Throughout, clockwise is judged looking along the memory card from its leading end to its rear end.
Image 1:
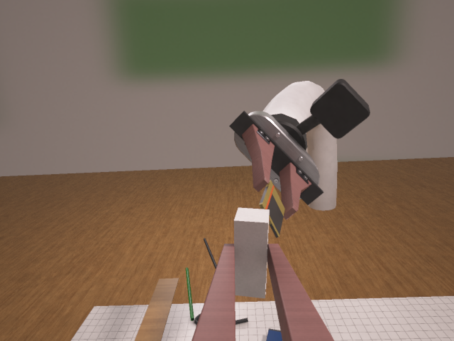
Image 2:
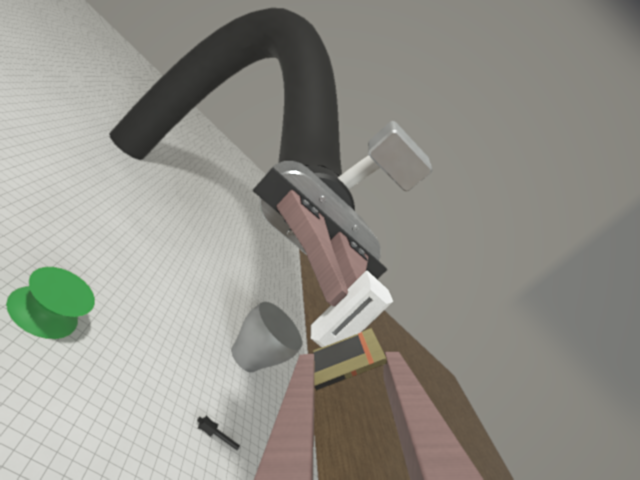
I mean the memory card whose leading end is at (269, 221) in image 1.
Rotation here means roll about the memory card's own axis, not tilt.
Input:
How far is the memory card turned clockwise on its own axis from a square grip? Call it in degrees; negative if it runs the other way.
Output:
20.1
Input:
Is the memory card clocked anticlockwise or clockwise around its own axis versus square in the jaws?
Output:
clockwise
